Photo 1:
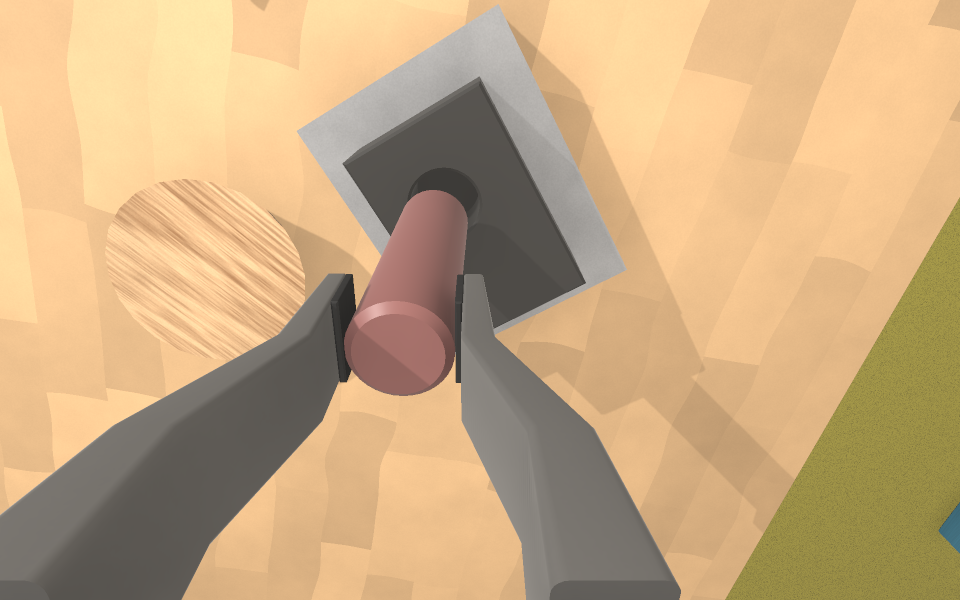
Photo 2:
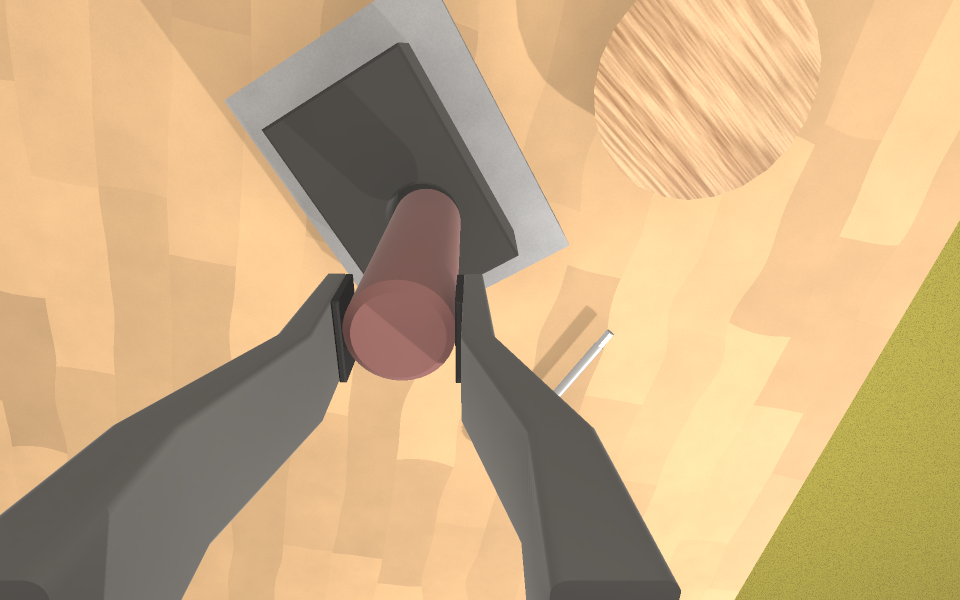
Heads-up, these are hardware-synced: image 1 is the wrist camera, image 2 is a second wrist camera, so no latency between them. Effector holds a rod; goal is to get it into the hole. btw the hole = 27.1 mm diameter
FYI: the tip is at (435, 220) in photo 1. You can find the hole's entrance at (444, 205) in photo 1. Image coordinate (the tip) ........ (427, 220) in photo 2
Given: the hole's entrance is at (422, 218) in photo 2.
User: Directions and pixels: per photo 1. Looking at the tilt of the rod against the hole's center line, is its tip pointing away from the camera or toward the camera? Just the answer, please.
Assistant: Toward

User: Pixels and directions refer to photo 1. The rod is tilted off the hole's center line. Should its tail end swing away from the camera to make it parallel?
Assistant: No

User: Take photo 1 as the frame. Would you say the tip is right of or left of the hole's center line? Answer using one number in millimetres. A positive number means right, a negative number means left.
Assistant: -2.3

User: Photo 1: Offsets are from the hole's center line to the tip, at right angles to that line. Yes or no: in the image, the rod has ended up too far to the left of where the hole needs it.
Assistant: Yes

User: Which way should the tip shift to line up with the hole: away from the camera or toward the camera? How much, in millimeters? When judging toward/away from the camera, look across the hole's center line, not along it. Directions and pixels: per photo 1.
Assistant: 3.4 mm toward

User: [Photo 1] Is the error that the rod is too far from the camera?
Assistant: Yes

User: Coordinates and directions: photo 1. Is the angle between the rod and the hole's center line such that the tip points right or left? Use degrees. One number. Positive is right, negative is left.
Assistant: 1

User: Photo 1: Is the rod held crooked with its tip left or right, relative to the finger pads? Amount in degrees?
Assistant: 1° right
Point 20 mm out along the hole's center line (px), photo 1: (441, 220)
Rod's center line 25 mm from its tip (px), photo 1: (428, 244)
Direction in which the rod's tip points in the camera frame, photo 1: [0.01, -0.43, 0.90]
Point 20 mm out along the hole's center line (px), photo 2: (417, 234)
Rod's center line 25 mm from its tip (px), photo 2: (422, 240)
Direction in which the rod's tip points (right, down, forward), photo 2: [-0.02, -0.39, 0.92]
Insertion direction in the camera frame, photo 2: [-0.01, -0.41, 0.91]
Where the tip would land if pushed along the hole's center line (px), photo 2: (430, 211)
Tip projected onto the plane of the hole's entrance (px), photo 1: (437, 212)

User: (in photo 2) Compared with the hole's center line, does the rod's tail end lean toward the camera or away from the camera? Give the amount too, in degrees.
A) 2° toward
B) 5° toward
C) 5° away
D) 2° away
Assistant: A

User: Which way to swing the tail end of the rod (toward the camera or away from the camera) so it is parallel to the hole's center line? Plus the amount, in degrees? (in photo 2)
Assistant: 2° away
